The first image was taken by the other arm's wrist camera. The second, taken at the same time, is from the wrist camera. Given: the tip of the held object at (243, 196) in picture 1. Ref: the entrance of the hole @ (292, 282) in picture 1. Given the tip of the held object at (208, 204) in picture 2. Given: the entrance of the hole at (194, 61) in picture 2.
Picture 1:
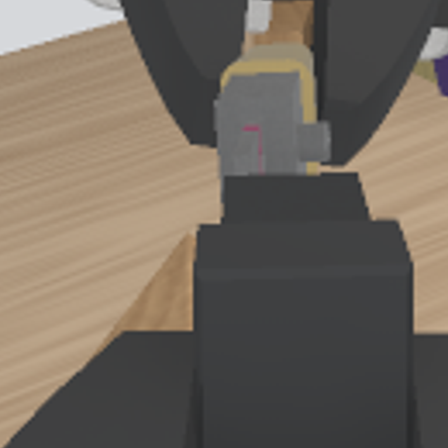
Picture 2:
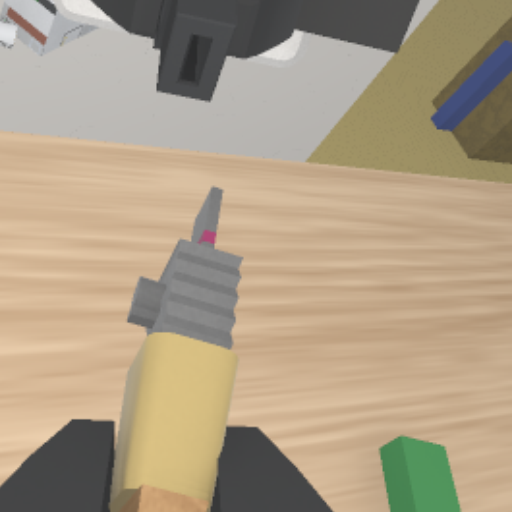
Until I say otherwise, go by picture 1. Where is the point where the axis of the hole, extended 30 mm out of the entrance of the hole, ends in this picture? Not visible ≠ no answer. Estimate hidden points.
(282, 169)

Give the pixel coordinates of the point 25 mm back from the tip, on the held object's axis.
(266, 133)

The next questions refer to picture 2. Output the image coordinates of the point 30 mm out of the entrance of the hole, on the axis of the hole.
(188, 180)

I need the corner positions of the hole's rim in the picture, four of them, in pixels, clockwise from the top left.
(193, 36), (209, 40), (195, 84), (180, 81)

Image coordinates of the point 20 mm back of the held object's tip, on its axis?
(190, 309)

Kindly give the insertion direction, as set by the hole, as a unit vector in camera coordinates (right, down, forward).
[0.05, -0.77, 0.64]

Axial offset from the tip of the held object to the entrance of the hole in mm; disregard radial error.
31.4 mm

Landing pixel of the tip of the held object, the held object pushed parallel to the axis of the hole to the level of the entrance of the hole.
(211, 79)

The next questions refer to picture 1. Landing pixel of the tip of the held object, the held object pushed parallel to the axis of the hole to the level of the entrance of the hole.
(242, 322)

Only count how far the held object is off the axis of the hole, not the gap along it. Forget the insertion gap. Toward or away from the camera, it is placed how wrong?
Too far away from the camera

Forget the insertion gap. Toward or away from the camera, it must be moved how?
Toward the camera

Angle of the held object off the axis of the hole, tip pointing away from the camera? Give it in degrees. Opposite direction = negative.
-1

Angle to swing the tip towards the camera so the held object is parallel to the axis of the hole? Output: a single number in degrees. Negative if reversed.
-1

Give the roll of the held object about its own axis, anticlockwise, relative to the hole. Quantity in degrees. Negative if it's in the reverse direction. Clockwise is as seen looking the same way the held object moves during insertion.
-3

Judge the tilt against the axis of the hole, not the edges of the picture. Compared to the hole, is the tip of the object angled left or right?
Left.

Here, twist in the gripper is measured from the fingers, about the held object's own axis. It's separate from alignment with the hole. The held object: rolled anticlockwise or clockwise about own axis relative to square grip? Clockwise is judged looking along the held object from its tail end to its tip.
Clockwise

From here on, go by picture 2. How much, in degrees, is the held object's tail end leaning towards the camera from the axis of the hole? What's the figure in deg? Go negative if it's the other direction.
1

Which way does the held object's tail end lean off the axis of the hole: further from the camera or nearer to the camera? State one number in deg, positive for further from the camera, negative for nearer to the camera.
-1
